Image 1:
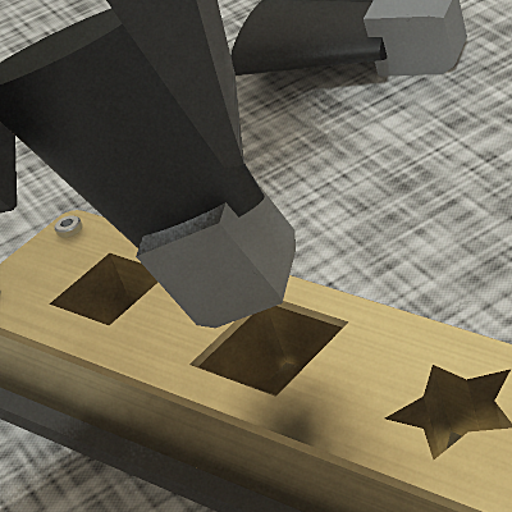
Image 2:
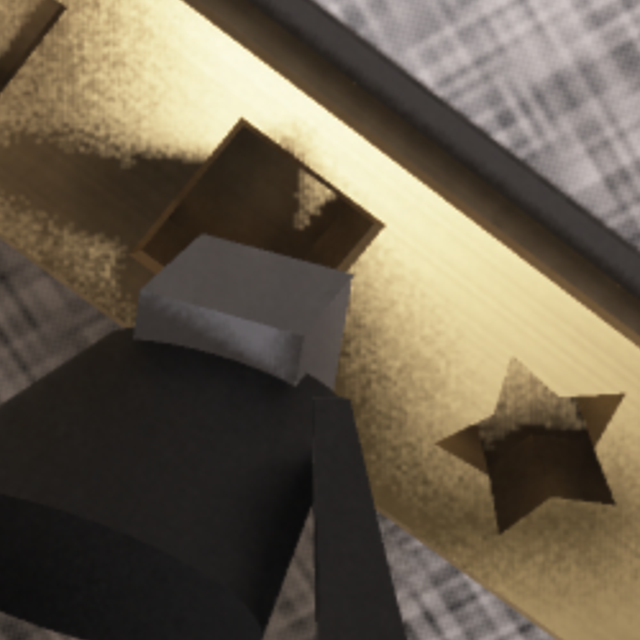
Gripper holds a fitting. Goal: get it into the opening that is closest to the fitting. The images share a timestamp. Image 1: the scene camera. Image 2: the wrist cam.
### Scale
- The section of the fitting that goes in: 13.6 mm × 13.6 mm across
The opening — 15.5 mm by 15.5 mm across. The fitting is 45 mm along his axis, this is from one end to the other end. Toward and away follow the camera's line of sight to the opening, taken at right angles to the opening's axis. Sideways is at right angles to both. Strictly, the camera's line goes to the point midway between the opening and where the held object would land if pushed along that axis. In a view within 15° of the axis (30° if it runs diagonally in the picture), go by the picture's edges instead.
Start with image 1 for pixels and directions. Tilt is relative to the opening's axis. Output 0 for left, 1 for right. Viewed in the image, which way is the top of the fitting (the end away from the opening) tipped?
0
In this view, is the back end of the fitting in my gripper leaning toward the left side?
Yes
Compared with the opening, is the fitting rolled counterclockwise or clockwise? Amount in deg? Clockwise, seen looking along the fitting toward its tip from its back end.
counterclockwise, 29°
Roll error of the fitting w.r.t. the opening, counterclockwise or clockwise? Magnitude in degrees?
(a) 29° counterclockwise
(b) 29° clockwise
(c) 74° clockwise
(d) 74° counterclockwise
a
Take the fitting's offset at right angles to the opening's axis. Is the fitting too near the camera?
Yes
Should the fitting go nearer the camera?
No
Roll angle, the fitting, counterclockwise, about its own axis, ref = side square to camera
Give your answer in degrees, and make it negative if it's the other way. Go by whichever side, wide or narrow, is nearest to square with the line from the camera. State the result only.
-34
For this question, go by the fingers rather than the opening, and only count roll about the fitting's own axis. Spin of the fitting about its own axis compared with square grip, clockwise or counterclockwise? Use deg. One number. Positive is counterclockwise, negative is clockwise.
-10
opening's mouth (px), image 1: (269, 343)
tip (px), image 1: (256, 288)
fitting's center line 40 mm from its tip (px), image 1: (78, 76)
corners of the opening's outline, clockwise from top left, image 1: (196, 362), (263, 298), (342, 323), (275, 391)
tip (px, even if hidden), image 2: (273, 316)
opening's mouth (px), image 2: (257, 239)
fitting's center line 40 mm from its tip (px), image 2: (85, 534)
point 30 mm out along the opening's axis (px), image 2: (253, 376)
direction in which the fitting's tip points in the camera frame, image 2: [0.31, -0.20, 0.93]
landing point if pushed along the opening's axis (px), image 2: (274, 265)
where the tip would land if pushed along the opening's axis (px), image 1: (278, 352)
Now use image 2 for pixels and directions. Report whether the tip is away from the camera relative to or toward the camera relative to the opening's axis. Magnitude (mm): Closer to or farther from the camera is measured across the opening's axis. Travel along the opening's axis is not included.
away, 2.5 mm
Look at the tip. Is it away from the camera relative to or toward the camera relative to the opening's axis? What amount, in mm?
away, 2.5 mm
